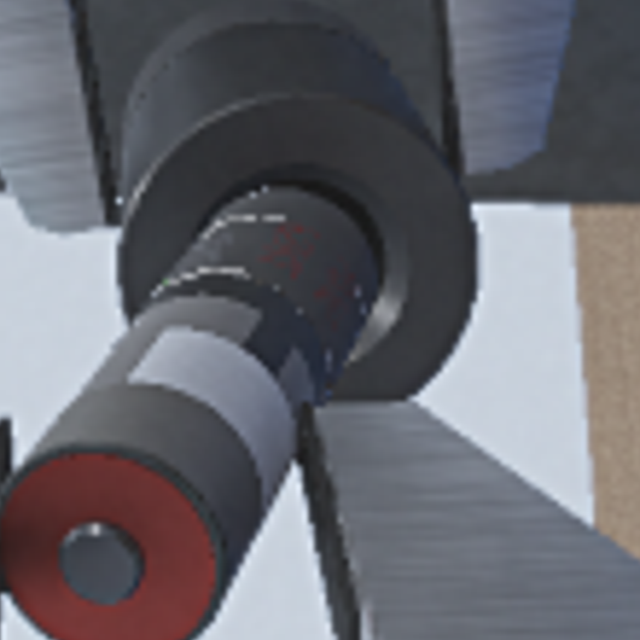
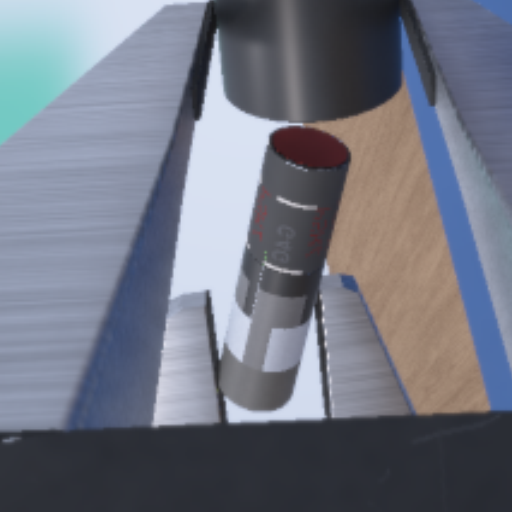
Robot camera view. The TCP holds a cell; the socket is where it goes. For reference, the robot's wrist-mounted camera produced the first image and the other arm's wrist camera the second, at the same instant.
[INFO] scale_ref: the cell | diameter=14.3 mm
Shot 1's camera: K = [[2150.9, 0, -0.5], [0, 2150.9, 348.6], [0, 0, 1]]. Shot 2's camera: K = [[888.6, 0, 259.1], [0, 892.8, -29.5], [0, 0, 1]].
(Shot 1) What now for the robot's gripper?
Tilt the cell's back end 16° right, pivoting on its tip. Move the cell 1.0 mm right and 2.8 mm away from the camera. Then push it straight in.
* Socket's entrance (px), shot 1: (297, 271)
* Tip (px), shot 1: (286, 275)
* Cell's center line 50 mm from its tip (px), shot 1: (104, 557)
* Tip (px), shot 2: (310, 145)
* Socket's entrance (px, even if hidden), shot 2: (312, 83)
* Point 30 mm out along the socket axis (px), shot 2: (324, 239)
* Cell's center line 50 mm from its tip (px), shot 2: (255, 383)
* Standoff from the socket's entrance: 10.1 mm
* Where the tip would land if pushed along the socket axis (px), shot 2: (305, 90)
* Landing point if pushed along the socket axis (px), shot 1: (278, 242)
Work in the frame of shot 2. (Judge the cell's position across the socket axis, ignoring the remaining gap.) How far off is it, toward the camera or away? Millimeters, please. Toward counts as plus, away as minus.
+2.7 mm
